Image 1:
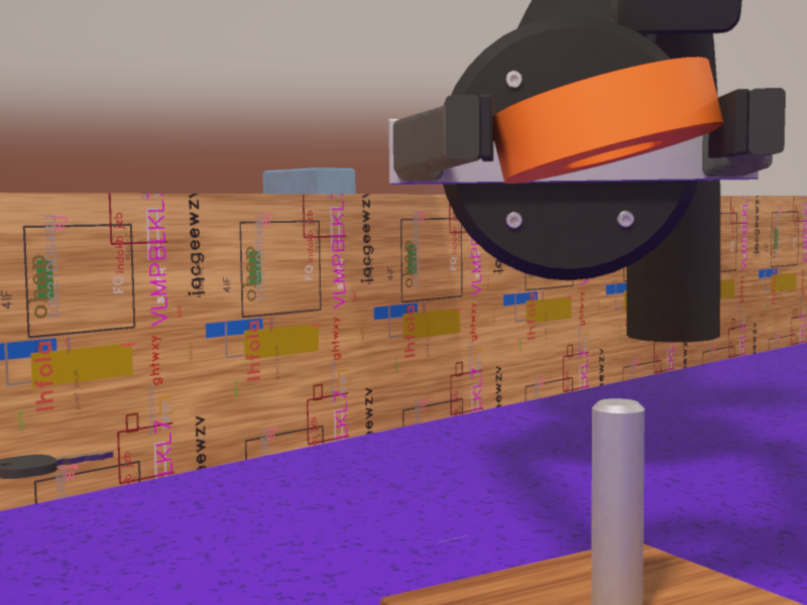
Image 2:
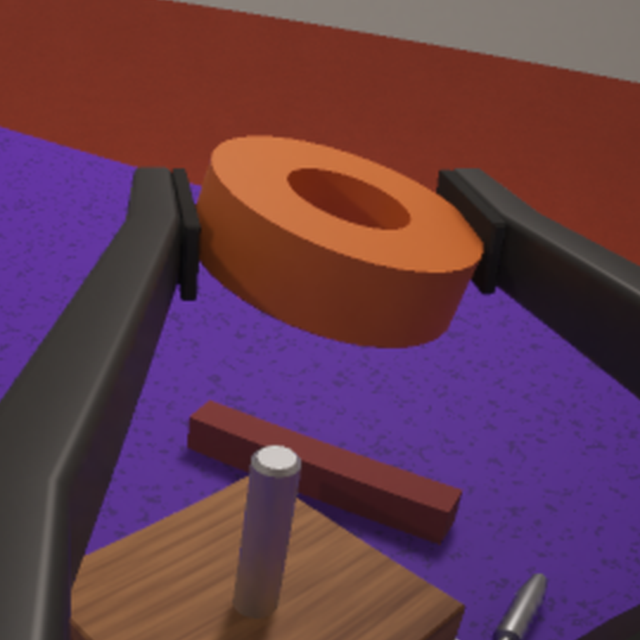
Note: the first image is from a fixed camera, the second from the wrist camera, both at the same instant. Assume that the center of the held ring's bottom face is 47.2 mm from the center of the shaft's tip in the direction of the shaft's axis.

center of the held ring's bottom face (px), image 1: (611, 155)
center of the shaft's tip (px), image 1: (618, 402)
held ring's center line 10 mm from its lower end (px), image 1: (599, 106)
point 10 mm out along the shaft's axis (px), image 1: (618, 350)
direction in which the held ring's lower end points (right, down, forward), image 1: [0.24, 0.97, 0.01]
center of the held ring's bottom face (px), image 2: (321, 269)
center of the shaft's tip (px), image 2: (277, 457)
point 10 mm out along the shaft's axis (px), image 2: (282, 414)
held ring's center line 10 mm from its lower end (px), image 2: (343, 213)
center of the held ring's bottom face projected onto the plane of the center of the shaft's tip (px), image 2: (289, 505)
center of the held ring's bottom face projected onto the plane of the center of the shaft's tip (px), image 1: (610, 389)
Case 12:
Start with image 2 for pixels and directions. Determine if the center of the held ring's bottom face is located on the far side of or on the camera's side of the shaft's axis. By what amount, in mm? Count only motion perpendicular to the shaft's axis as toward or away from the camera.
camera's side, 14 mm
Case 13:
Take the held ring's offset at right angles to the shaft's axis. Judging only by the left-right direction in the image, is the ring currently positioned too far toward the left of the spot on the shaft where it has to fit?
No
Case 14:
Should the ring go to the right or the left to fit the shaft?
It should go to the left.
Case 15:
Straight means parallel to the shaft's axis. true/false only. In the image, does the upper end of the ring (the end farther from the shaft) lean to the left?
false
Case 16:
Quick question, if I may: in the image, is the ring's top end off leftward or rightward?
It is off 13.9° rightward.
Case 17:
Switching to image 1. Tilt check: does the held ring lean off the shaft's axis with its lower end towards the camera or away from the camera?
towards
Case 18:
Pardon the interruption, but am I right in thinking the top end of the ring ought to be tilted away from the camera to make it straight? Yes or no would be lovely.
No
